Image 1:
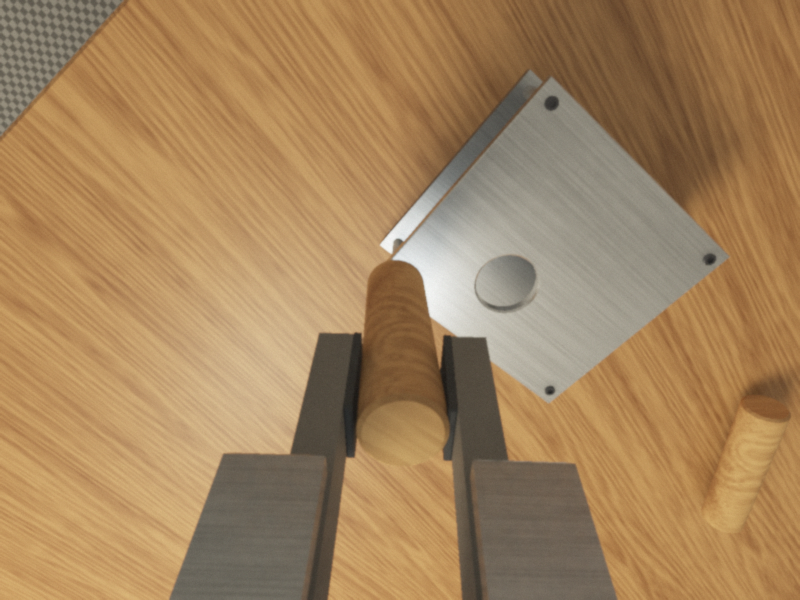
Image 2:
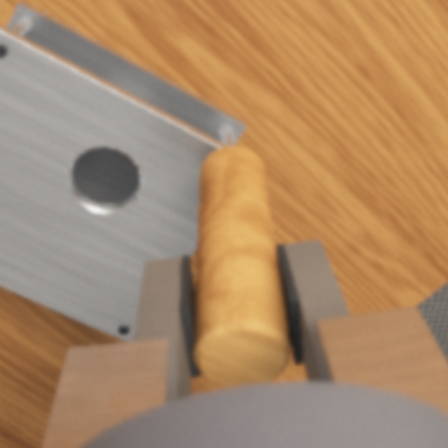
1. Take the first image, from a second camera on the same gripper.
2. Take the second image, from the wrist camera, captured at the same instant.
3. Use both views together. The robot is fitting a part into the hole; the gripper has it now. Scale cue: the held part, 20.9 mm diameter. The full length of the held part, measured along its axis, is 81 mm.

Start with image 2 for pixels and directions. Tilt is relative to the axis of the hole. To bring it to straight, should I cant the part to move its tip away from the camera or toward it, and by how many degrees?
Tip away from the camera, 2°

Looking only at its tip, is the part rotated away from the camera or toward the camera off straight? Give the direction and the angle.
Toward the camera, 2°

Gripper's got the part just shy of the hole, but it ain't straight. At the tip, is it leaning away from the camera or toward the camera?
Toward

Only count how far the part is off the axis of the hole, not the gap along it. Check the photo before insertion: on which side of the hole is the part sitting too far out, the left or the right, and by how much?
The right, 41.1 mm

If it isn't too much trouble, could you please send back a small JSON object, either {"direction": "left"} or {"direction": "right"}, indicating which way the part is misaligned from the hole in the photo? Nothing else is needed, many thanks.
{"direction": "right"}

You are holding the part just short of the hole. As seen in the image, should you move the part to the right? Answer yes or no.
No

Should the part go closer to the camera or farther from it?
Farther

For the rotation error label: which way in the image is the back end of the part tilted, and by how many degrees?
Left, 2°

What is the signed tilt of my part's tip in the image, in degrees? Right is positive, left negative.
2°
